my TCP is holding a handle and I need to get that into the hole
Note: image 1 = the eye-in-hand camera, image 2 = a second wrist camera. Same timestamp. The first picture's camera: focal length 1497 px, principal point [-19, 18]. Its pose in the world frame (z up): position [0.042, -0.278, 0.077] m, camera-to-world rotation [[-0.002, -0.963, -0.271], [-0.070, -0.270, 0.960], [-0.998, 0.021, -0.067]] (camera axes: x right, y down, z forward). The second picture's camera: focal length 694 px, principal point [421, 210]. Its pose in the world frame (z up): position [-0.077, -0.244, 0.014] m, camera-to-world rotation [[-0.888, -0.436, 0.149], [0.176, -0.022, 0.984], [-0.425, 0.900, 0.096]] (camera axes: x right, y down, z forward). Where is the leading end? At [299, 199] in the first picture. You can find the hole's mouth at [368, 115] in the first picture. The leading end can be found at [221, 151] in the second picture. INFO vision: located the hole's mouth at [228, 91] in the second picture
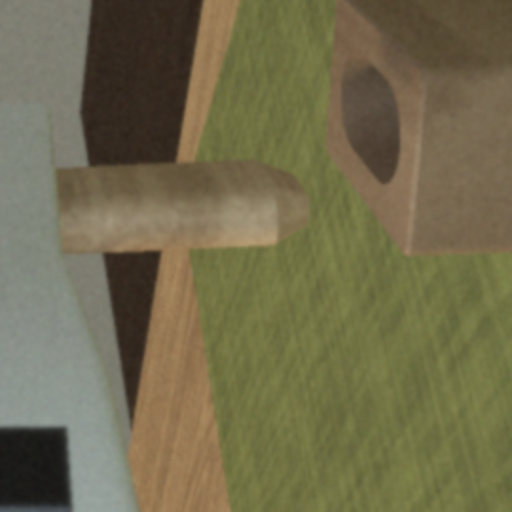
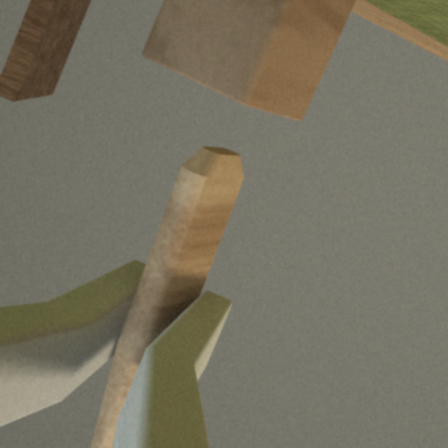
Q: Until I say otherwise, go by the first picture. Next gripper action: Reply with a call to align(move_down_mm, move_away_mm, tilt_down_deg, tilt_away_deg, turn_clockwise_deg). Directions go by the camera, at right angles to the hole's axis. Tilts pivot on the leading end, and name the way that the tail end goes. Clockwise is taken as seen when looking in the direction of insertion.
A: align(-9.0, 4.2, -1, -4, 6)

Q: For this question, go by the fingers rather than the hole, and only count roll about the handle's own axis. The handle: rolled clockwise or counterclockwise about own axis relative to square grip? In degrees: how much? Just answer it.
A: 17.1 degrees counterclockwise
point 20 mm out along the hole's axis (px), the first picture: [194, 120]
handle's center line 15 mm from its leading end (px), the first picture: [162, 205]
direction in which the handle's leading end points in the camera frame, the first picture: [1.00, -0.04, 0.01]
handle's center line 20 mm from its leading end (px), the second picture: [184, 252]
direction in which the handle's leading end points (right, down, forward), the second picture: [0.38, -0.91, -0.14]
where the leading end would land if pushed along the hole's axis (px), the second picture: [243, 101]
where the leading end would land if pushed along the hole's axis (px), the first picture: [385, 196]

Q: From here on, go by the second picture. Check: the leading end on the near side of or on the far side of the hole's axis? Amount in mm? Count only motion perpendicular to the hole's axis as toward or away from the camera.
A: 9.5 mm to the near side
